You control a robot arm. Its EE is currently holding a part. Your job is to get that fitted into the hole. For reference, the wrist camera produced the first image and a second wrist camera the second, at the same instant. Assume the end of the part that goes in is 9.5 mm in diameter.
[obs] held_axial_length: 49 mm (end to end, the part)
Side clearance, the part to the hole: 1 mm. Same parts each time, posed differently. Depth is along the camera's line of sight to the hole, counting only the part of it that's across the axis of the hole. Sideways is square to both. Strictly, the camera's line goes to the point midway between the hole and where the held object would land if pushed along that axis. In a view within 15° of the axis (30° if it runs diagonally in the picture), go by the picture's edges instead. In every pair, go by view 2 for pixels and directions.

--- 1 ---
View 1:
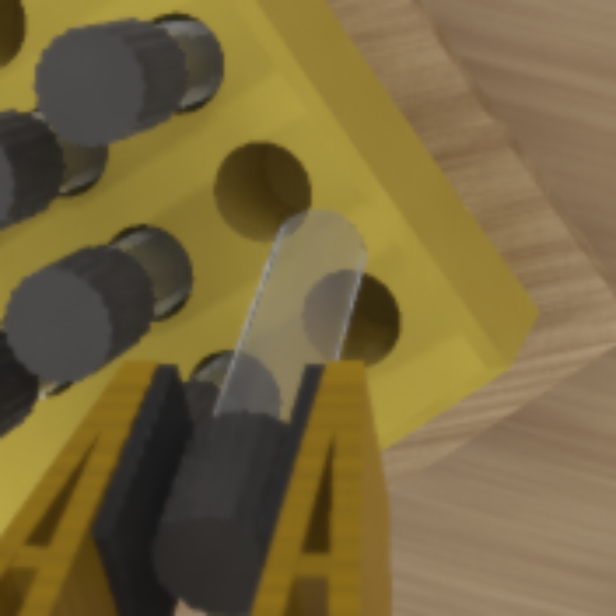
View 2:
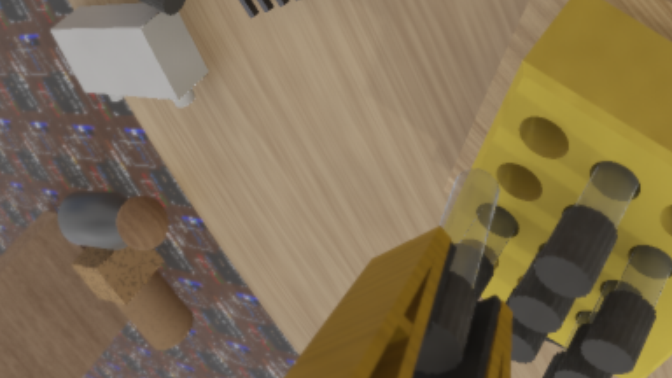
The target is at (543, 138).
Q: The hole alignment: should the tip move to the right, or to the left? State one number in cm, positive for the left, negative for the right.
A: -0.6

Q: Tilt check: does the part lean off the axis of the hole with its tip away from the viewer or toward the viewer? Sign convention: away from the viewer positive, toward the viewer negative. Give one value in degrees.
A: 21

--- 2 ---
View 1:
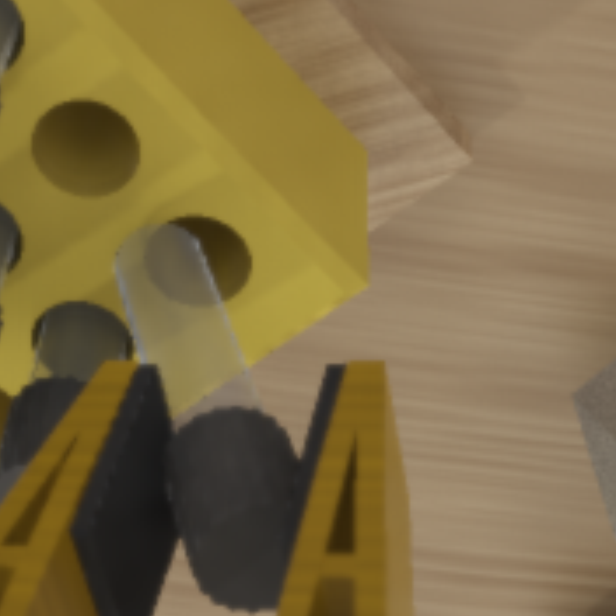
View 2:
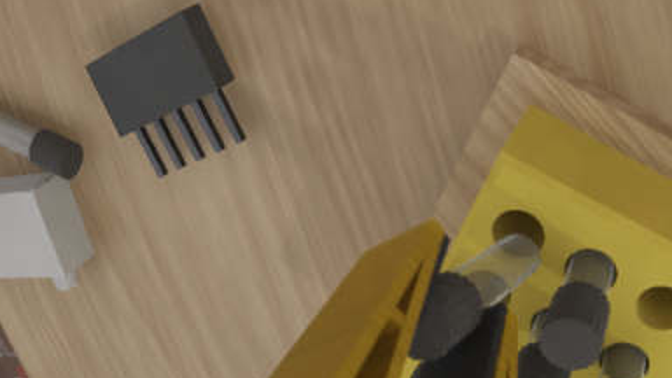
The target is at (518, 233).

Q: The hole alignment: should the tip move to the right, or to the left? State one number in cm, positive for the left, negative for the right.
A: 0.2

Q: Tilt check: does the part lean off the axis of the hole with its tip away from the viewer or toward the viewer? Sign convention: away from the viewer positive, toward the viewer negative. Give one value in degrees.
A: 10

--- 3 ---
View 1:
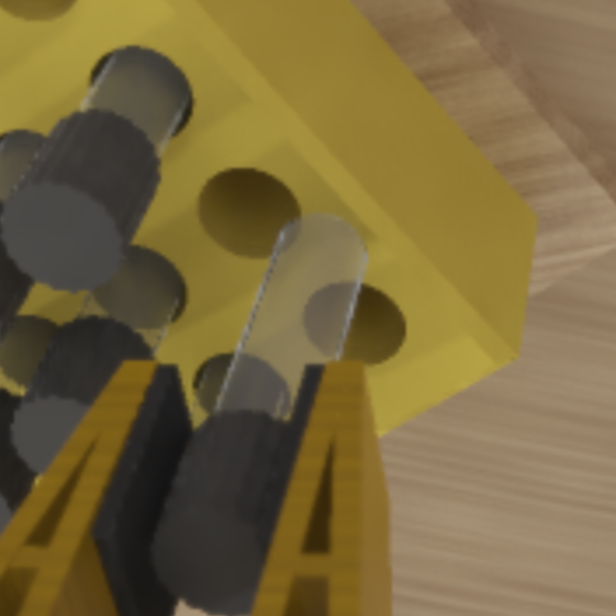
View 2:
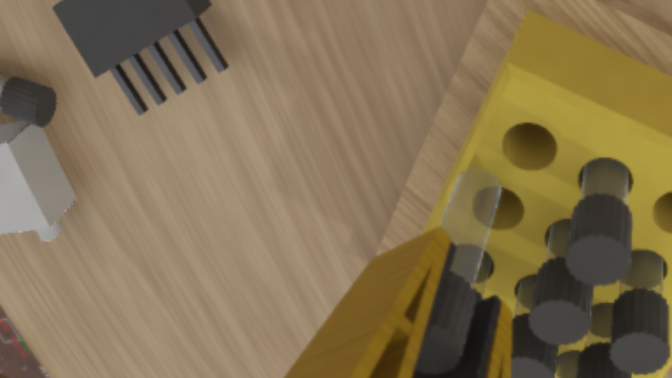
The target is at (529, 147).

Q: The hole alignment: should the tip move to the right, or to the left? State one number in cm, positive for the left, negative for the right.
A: -0.8

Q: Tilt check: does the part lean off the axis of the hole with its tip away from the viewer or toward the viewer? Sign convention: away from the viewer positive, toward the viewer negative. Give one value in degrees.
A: -1

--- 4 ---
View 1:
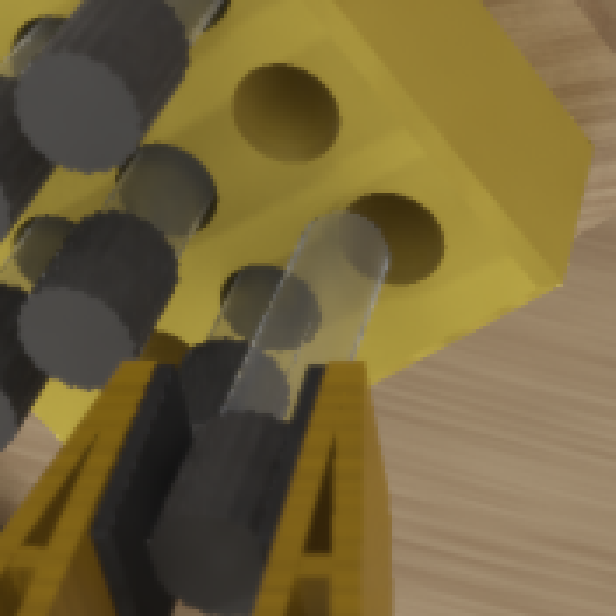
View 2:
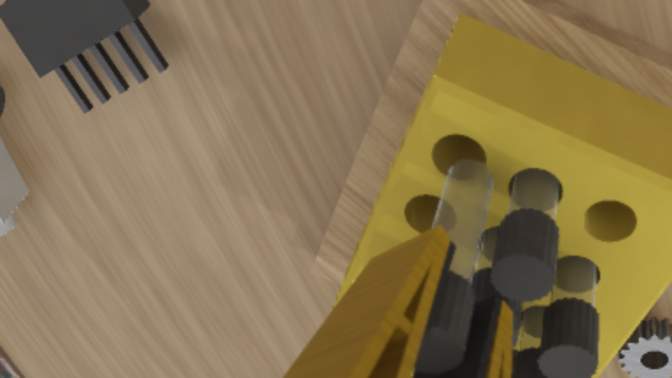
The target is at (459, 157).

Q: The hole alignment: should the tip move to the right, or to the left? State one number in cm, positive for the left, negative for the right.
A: 0.3

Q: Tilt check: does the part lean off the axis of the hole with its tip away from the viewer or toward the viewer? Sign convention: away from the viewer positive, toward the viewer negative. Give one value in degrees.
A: 0
